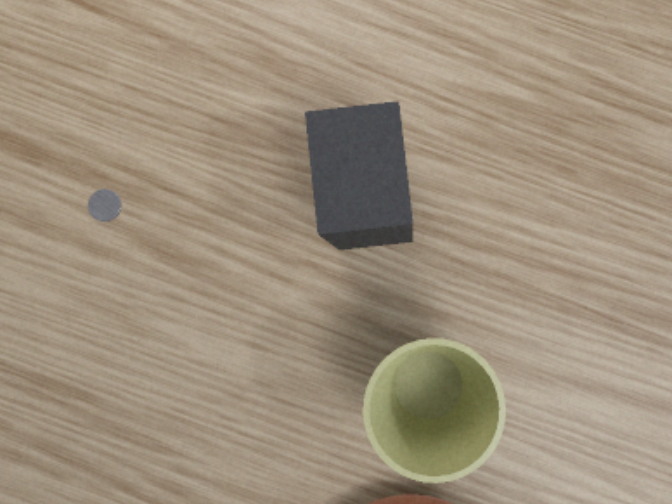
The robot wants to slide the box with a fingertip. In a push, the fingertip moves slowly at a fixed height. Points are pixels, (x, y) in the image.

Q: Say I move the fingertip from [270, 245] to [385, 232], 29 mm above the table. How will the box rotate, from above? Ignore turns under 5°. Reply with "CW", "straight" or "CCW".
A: CCW
